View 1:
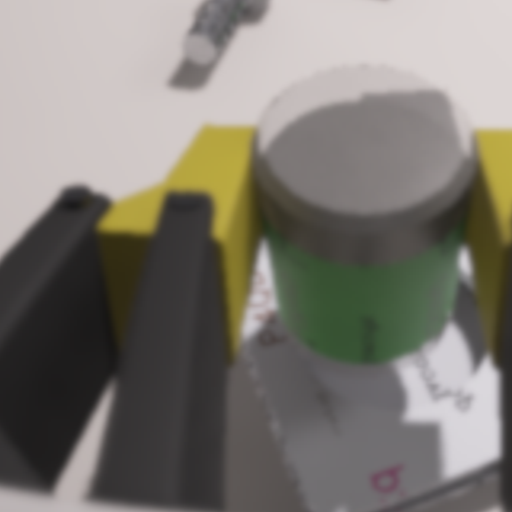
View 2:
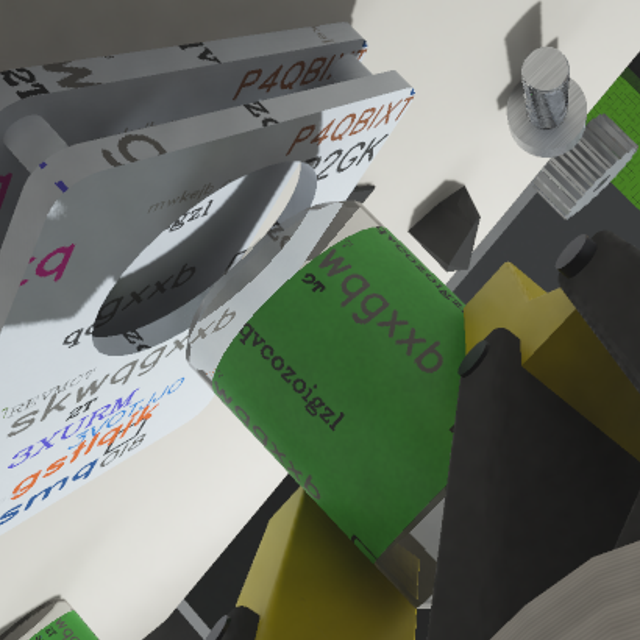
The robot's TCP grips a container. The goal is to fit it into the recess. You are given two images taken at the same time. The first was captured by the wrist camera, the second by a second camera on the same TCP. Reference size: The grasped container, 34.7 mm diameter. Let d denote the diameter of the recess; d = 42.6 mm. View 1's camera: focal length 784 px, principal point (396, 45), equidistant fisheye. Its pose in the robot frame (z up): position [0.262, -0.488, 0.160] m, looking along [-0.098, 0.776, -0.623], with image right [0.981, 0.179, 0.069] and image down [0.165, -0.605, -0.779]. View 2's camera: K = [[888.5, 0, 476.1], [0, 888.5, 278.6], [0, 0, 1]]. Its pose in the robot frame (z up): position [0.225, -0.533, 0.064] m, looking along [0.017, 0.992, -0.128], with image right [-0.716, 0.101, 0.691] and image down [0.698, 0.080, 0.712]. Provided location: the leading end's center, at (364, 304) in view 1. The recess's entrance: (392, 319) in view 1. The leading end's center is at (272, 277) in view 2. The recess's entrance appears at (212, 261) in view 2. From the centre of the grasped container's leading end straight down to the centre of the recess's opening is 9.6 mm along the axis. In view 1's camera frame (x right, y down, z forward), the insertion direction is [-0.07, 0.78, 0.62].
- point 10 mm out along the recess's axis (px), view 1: (395, 294)
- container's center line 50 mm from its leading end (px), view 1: (364, 136)
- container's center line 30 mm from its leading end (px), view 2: (411, 420)
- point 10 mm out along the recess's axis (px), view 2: (255, 307)
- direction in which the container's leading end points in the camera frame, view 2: [-0.71, -0.69, 0.17]
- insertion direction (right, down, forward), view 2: [-0.69, -0.71, 0.13]
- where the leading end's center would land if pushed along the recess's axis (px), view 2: (230, 232)
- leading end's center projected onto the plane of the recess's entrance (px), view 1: (362, 328)
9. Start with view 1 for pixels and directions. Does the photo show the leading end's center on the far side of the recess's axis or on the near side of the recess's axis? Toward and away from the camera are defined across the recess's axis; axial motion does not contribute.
near side
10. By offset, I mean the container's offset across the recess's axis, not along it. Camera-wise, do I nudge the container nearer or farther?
farther
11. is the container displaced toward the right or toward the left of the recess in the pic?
toward the left
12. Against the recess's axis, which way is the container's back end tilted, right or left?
left
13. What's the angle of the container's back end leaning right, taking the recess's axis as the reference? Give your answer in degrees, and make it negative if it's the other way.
-2
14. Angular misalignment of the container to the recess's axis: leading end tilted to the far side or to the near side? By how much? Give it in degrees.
far side, 2°
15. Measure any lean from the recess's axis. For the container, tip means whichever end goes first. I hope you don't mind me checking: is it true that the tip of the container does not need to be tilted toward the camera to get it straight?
No
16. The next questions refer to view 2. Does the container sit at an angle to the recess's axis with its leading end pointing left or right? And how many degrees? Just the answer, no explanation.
left, 1°
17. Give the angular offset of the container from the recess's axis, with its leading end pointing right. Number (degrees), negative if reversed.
-1
